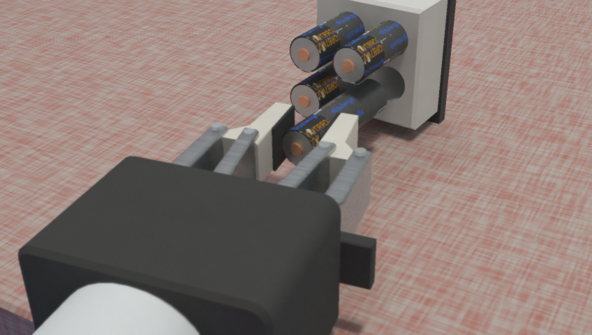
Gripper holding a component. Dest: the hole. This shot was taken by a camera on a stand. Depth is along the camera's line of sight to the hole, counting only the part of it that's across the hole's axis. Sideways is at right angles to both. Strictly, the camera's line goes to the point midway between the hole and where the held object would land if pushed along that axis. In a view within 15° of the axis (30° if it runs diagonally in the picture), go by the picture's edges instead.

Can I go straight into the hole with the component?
Yes. It's lined up and straight, so slide it straight in.
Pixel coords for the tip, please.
x=371, y=95
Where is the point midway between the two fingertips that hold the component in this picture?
x=316, y=129
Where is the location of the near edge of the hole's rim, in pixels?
x=401, y=74
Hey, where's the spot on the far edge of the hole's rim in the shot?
x=376, y=92
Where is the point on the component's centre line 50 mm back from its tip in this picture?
x=316, y=135
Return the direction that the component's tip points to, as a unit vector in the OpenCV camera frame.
[0.57, -0.42, 0.71]
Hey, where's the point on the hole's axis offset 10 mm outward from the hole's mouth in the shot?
x=379, y=90
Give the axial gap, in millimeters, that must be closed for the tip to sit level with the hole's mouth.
17.9 mm
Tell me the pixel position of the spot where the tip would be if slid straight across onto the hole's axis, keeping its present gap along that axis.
x=371, y=95
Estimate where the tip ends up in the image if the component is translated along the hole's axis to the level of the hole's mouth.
x=388, y=83
